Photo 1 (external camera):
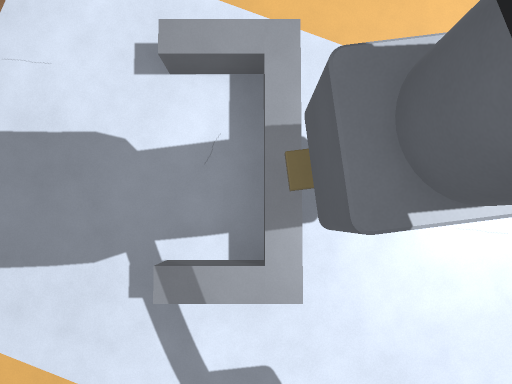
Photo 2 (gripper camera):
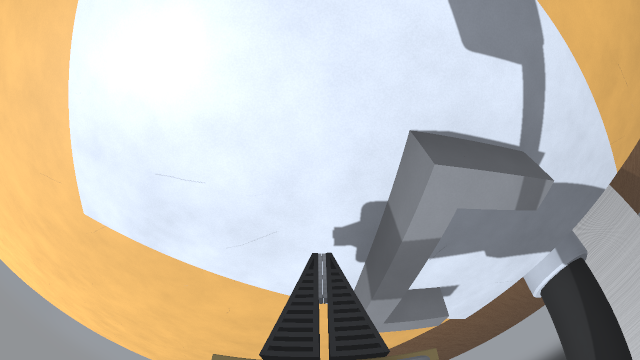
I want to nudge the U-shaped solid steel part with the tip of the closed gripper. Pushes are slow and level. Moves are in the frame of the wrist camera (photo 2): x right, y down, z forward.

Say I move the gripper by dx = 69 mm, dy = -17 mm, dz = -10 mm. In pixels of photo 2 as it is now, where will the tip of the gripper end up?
(449, 226)

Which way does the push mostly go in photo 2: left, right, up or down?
right

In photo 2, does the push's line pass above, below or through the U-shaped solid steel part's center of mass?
Above it

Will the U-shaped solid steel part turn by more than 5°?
Yes.
